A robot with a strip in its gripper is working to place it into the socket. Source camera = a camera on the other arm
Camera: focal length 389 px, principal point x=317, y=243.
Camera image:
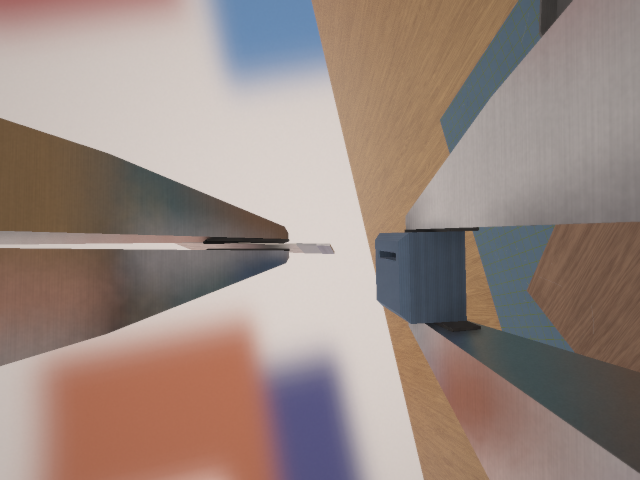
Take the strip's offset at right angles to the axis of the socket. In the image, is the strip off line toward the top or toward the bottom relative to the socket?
Toward the top
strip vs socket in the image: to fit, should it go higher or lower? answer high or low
low
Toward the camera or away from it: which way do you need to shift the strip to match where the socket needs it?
Toward
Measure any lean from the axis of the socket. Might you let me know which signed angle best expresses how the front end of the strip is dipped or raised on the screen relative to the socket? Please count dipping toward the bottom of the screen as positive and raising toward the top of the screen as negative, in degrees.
+3°
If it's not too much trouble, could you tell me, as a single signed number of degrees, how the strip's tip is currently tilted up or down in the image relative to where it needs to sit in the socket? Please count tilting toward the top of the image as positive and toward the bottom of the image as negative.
-3°
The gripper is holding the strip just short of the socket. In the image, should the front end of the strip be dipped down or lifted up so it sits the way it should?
up
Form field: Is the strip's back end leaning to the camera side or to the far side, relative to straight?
The back end leans 15° to the far side.
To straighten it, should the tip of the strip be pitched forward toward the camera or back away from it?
The tip should be pitched back away from the camera.
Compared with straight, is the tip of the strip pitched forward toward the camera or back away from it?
The tip is pitched forward toward the camera.
